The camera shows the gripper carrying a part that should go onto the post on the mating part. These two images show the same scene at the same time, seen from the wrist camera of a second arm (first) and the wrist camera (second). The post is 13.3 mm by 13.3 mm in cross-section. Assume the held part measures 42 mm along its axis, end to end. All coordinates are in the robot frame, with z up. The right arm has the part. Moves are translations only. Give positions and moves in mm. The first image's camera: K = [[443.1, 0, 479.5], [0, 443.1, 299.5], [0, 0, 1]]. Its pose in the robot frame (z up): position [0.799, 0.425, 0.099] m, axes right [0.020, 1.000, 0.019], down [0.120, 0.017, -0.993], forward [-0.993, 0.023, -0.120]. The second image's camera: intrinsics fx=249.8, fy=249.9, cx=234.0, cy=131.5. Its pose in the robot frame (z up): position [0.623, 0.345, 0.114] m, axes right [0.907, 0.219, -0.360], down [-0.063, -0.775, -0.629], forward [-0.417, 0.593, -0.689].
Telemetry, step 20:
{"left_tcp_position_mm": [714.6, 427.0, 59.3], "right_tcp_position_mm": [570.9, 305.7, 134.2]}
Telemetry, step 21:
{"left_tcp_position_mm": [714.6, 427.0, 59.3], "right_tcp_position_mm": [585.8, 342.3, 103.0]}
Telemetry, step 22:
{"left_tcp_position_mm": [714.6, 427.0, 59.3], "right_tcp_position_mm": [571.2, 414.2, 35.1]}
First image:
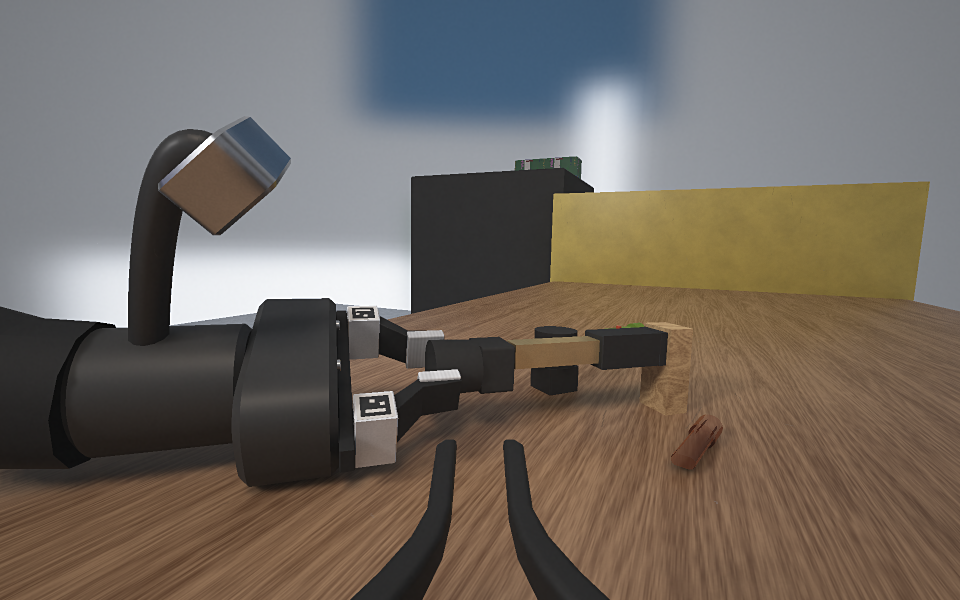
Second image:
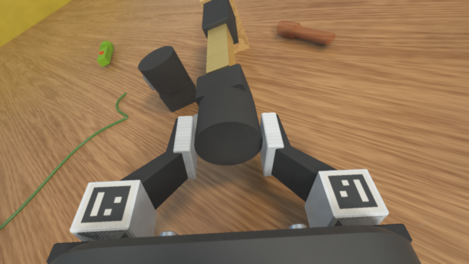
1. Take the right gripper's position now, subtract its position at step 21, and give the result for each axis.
[-14.6, 71.9, -67.9]
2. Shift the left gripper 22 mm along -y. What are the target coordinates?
[714.6, 405.0, 59.3]
